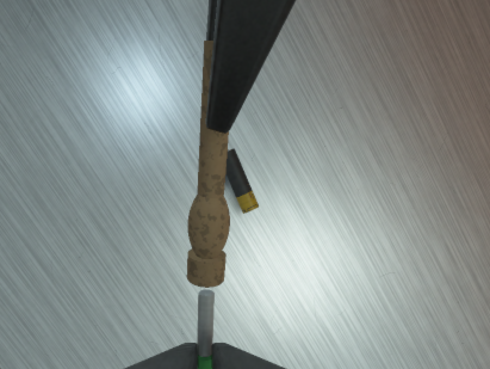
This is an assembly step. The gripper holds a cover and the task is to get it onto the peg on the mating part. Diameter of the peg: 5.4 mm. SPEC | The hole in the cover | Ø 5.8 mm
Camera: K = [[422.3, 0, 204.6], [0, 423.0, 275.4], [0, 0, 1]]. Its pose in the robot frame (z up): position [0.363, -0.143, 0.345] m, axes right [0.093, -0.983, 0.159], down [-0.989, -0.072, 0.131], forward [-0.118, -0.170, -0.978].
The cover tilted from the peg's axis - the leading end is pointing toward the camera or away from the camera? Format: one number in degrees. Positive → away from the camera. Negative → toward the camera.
11
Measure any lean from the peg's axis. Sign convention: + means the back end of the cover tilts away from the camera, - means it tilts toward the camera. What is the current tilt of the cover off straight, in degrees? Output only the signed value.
-11
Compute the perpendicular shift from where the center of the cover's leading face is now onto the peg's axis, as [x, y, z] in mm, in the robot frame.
[-0.2, -0.2, 1.5]
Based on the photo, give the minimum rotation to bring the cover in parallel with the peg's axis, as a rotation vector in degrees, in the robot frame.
[-1, 11, 0]
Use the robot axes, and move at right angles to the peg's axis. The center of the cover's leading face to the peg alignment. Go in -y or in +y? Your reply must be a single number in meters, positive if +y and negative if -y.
-0.0002
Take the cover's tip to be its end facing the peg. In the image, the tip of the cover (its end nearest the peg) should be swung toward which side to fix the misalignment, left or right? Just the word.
right
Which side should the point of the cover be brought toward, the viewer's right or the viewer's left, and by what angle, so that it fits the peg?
The viewer's right, 2°
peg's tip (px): (206, 291)
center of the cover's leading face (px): (205, 278)
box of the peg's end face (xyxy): [200, 289, 212, 293]
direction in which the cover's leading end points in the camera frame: [-0.05, 0.88, 0.46]
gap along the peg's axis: 0.0039 m
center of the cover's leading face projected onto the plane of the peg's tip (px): (205, 290)
